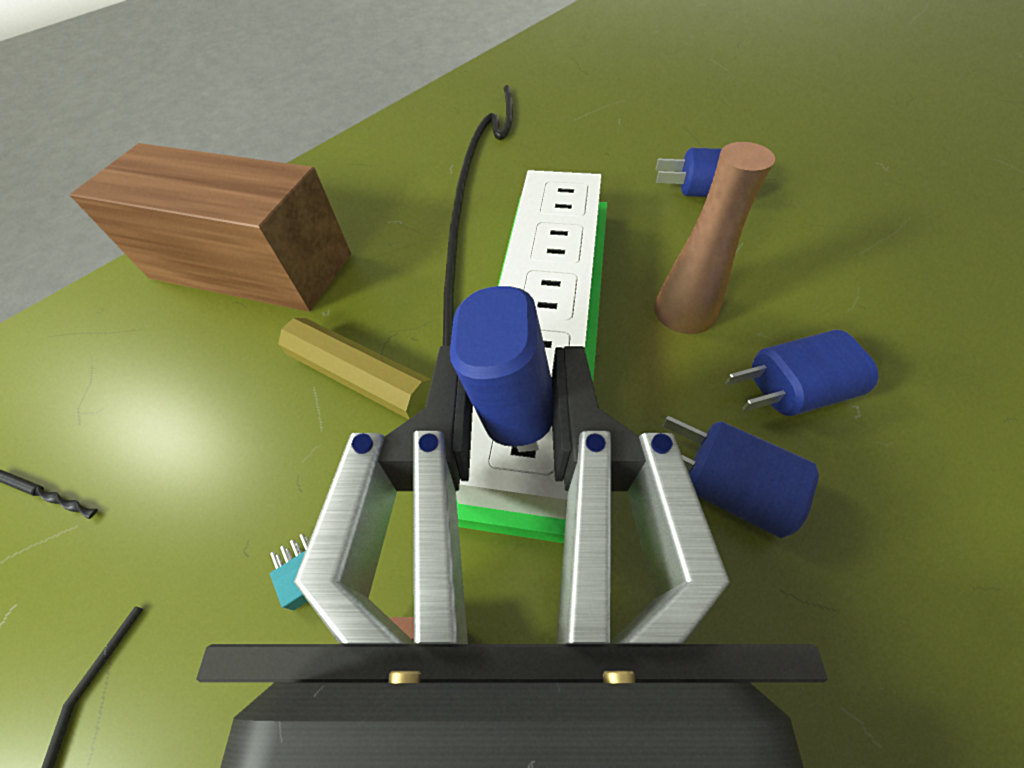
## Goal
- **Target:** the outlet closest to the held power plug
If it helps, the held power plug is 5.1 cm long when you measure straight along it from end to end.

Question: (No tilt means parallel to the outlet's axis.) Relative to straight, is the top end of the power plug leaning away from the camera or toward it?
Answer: It leans 2 degrees away from the camera.

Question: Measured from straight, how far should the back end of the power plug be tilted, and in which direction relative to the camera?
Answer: 2°, toward the camera

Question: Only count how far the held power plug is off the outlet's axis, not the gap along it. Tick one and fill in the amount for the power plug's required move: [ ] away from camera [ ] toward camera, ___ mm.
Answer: Away from camera, 1.8 mm

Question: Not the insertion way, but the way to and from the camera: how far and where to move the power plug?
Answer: 1.8 mm farther from the camera

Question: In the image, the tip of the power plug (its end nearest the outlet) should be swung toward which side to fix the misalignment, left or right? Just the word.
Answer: left

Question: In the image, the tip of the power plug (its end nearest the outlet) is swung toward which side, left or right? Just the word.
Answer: right

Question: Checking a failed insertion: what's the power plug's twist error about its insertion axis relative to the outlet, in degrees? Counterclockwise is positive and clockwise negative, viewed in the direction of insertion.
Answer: 9°

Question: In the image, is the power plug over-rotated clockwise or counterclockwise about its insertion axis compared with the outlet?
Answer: counterclockwise

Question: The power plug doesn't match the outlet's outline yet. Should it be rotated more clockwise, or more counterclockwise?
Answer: It should be rotated more clockwise.

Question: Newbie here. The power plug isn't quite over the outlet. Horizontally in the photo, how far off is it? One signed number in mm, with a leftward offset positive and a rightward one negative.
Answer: -0.8 mm

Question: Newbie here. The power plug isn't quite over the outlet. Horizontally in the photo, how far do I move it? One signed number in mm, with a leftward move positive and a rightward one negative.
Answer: +0.8 mm

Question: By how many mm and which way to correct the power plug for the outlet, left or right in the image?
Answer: 0.8 mm left
